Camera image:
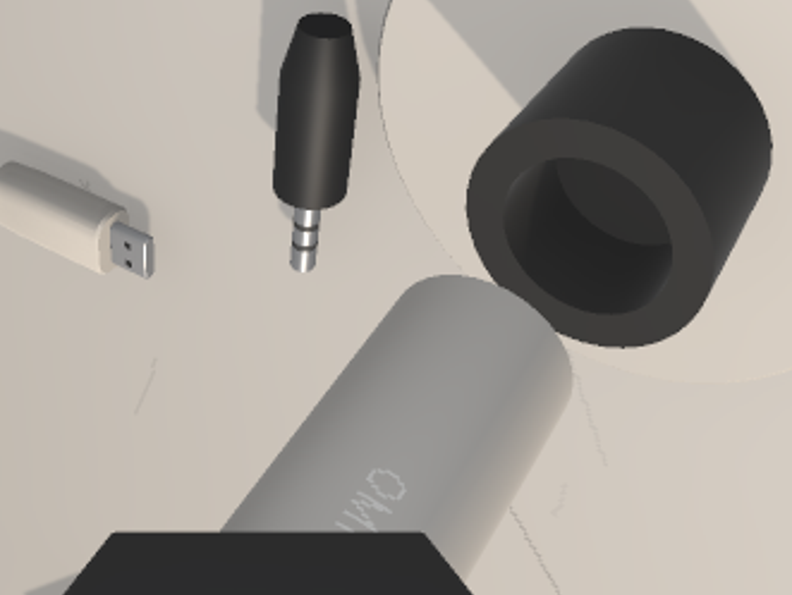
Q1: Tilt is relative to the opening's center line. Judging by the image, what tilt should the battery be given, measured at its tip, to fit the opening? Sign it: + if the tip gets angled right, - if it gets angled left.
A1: 2°
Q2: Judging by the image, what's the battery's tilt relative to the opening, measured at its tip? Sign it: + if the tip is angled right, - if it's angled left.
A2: -2°
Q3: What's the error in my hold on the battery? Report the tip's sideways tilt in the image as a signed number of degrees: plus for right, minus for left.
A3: -2°
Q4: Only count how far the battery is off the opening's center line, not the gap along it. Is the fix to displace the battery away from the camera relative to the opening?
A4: Yes
